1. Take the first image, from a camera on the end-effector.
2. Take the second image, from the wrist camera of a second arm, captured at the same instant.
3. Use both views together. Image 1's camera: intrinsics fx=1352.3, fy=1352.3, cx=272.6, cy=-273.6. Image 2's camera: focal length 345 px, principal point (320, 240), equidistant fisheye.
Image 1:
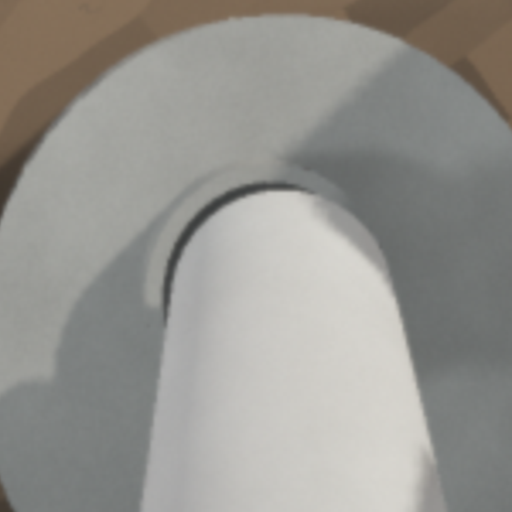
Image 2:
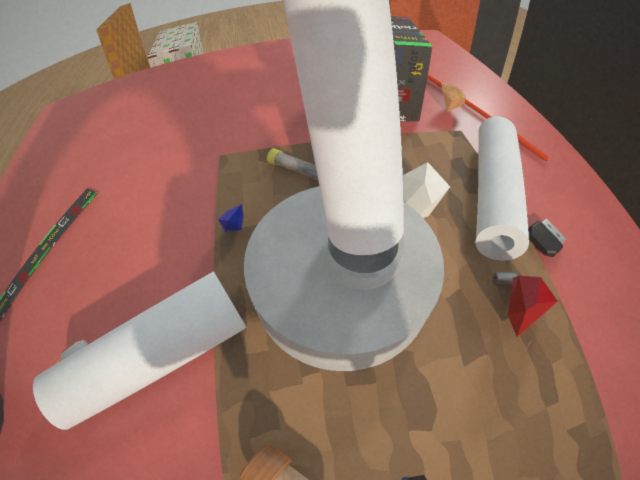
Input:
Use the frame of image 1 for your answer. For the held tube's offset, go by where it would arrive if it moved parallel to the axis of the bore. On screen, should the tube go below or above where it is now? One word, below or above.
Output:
below
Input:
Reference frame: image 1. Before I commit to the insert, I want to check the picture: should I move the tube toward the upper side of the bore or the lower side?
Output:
Move it toward the lower side in the picture.
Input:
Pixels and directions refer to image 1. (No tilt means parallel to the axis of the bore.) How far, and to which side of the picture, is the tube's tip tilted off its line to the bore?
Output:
7° to the right
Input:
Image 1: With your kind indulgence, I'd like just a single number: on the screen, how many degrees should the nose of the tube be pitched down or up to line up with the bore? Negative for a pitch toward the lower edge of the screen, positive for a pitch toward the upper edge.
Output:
-14°
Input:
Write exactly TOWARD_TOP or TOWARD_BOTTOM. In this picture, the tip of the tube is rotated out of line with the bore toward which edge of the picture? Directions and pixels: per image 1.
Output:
TOWARD_TOP
